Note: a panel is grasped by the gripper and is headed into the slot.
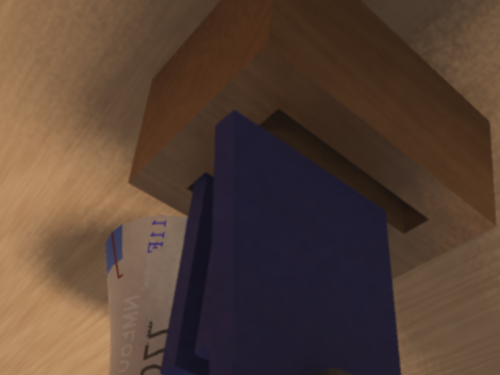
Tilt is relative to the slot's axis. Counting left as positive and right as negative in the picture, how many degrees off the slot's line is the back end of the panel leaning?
-6°

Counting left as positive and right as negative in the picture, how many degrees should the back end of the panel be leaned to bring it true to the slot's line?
6°

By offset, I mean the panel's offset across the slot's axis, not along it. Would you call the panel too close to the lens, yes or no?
Yes

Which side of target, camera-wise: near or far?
Near.

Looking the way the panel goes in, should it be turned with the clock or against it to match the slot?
Against it

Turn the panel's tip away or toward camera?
away

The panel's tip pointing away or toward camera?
toward

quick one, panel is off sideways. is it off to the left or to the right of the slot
to the left

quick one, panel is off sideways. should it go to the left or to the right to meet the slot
to the right

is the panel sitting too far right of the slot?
no
